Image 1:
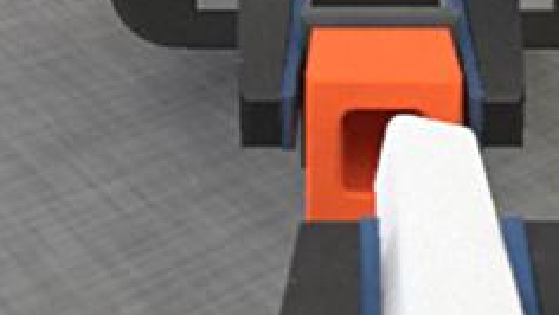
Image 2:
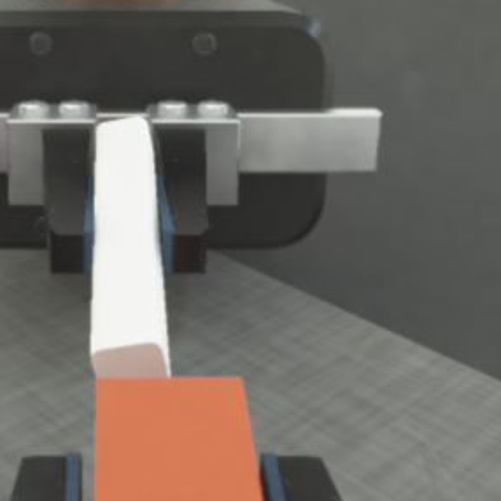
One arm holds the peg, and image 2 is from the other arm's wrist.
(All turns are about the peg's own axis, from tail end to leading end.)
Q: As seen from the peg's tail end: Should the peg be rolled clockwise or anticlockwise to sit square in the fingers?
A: Anticlockwise
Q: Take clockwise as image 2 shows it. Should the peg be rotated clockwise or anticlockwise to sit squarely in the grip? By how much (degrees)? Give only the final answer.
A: 12° clockwise
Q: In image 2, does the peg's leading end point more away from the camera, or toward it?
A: Toward
